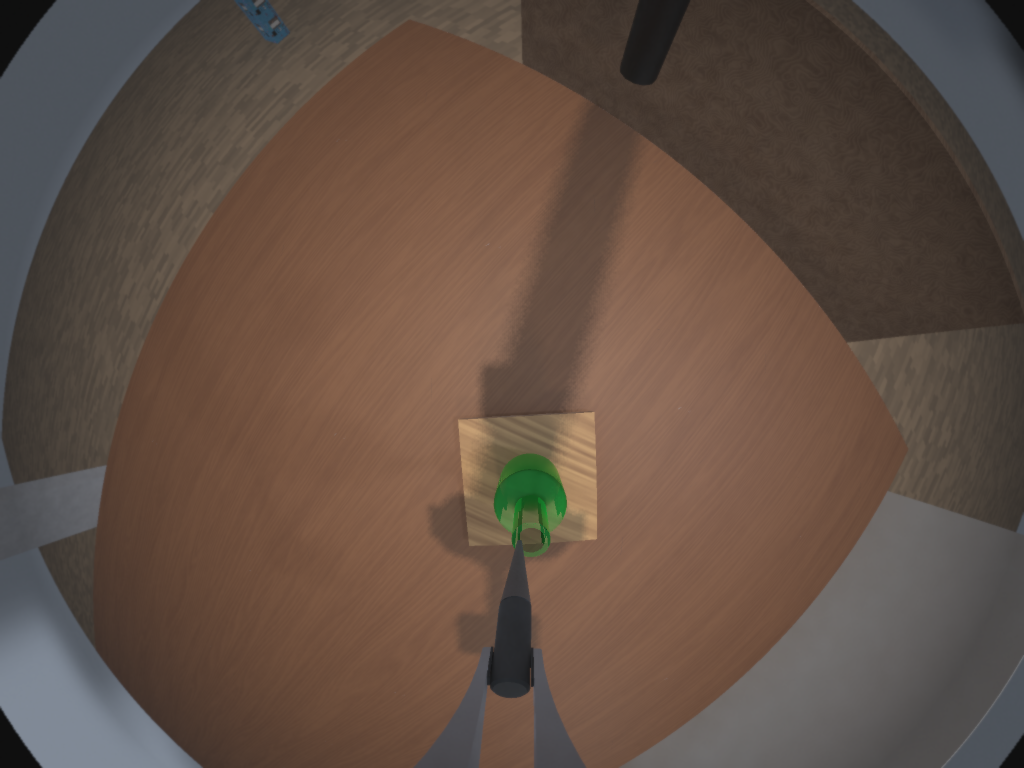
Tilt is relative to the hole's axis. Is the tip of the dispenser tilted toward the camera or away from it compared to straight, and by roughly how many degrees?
Toward the camera, 11.8°
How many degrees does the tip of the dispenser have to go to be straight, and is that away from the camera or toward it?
11.8°, away from the camera
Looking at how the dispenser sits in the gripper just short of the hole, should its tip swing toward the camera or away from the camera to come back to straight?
Its tip should swing 11.8° away from the camera.
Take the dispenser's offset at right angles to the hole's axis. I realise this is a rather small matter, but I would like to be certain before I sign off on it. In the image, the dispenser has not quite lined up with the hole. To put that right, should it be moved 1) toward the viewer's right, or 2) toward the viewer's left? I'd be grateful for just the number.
1
